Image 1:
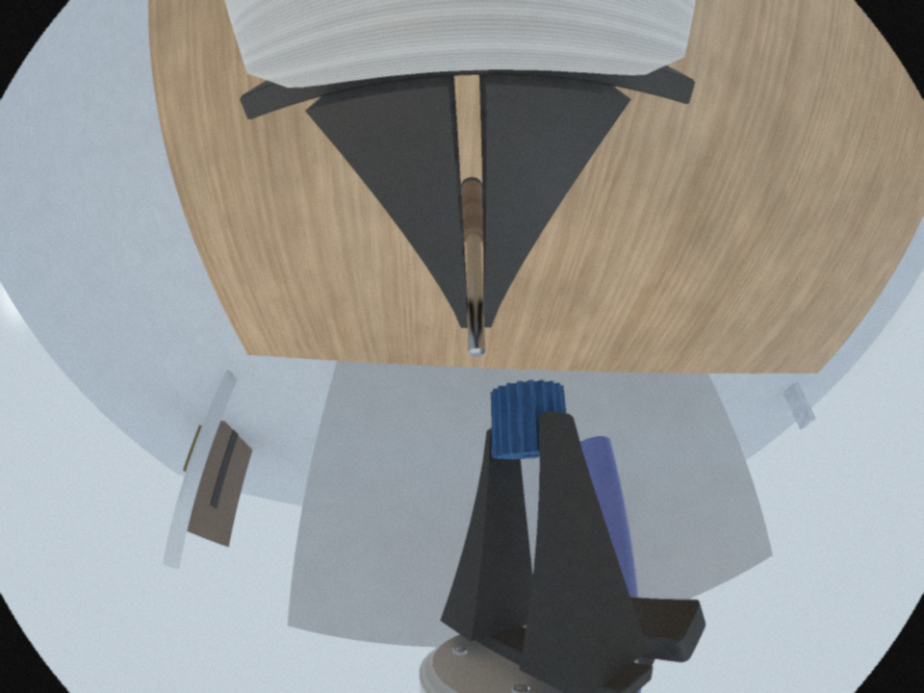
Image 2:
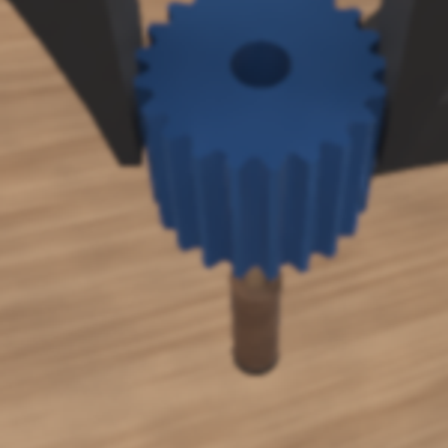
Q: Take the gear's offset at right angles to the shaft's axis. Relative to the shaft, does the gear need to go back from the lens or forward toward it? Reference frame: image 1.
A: Forward toward the lens, 12.1 mm.
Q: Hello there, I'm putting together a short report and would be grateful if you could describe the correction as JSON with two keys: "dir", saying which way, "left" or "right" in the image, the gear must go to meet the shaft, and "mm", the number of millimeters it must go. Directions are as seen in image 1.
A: {"dir": "left", "mm": 17.2}
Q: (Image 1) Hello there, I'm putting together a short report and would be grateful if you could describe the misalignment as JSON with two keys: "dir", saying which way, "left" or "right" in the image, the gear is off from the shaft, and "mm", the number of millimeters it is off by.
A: {"dir": "right", "mm": 17.2}
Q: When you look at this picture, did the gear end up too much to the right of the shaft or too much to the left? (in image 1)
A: right
